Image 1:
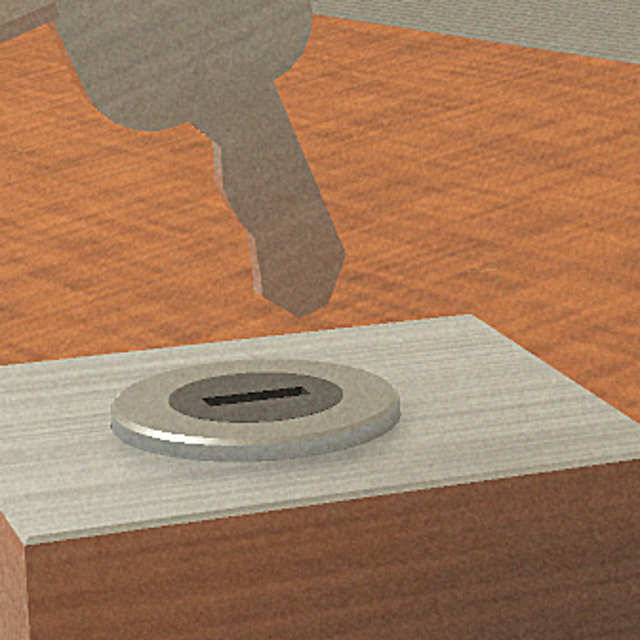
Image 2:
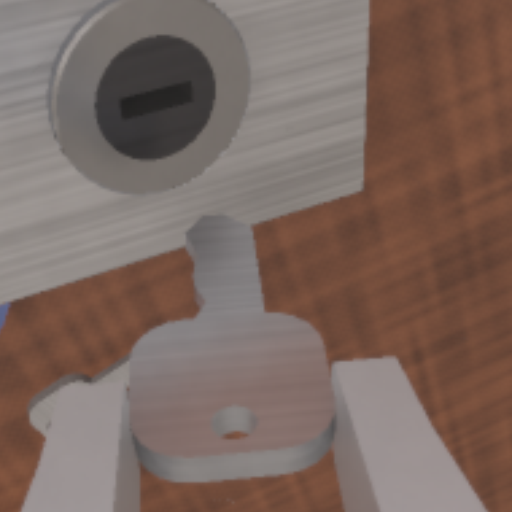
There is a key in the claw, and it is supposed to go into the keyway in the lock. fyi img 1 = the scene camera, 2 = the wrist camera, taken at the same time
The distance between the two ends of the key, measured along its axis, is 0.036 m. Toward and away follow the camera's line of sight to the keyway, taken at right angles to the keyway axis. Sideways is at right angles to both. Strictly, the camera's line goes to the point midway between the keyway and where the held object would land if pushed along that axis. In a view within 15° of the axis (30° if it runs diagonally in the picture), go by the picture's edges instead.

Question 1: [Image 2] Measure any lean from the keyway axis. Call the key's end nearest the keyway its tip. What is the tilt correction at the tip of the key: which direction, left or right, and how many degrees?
Left, 18°

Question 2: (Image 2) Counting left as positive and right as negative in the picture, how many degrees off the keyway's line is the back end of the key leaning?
18°

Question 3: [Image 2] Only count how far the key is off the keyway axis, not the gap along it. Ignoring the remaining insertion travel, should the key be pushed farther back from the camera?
No.

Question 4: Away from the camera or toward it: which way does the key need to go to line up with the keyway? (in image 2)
toward

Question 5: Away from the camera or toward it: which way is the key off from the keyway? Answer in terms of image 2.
away
